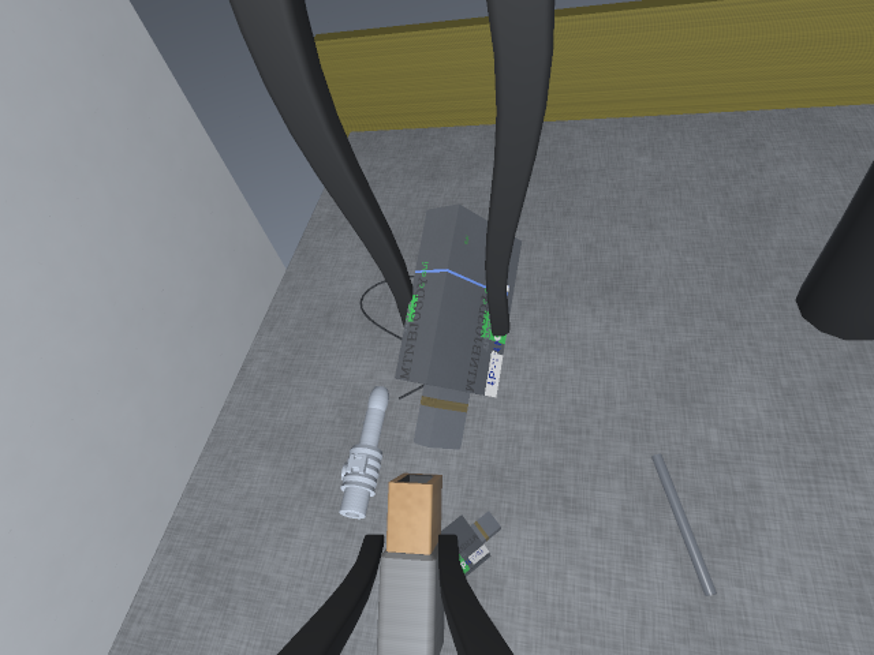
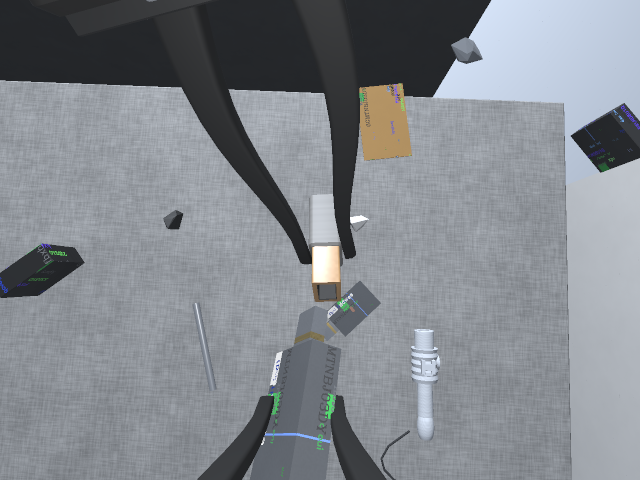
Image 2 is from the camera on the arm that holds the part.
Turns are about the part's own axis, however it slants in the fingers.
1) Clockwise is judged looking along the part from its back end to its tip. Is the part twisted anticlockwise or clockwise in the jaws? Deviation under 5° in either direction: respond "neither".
clockwise

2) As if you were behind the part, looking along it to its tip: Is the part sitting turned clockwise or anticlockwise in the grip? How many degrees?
31° clockwise

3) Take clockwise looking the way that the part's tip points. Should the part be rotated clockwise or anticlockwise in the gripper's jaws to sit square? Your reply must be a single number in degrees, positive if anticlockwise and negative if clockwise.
31
